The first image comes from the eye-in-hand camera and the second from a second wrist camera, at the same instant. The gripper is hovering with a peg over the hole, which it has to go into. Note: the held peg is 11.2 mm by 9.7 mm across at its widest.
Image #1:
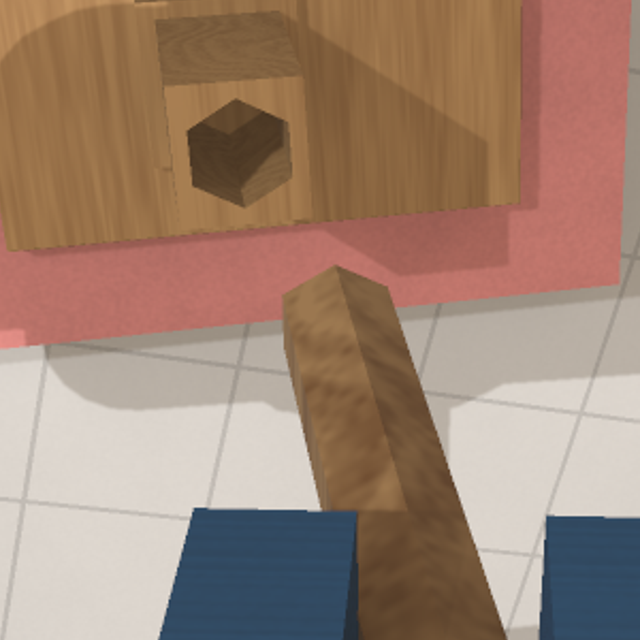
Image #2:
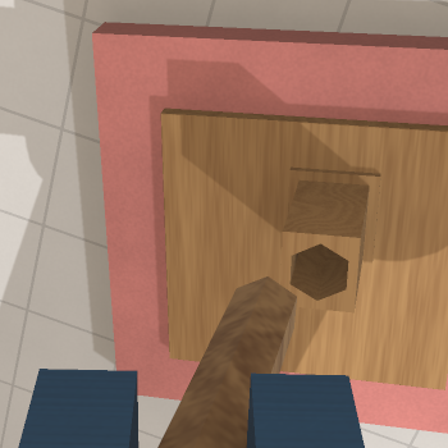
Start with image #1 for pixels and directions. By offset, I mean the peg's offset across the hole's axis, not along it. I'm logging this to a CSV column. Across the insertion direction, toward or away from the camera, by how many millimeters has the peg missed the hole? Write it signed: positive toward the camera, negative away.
-8

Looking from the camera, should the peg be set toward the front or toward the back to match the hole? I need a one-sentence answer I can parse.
It should be set toward the front.

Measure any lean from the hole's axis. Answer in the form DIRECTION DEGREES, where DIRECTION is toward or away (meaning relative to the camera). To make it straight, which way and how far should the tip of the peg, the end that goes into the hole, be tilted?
away 6

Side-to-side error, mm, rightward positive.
5 mm

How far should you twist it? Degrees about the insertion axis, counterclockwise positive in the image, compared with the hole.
+2
